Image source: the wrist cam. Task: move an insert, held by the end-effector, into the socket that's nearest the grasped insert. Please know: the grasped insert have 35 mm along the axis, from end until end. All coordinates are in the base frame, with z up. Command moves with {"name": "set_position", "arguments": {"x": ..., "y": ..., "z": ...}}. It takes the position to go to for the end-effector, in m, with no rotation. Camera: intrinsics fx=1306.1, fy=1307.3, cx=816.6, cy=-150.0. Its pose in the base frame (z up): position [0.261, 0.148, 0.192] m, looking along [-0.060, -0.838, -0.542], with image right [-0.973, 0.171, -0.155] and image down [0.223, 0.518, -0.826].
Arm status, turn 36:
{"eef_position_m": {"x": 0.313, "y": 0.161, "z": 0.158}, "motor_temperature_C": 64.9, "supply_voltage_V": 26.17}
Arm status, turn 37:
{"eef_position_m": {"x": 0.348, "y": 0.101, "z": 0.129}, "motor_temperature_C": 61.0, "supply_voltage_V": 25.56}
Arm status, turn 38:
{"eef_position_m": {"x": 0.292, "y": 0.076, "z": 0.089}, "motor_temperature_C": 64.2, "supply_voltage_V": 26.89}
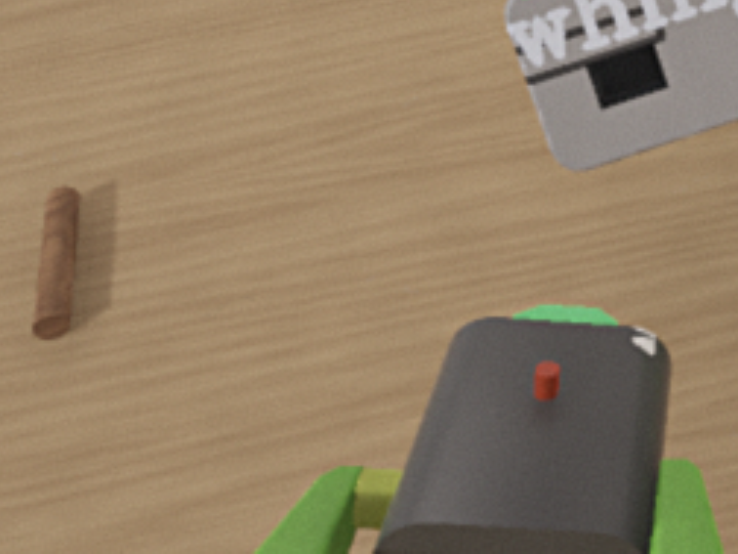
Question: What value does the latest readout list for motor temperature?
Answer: 64.2 C

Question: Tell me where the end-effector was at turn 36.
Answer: {"x": 0.313, "y": 0.161, "z": 0.158}
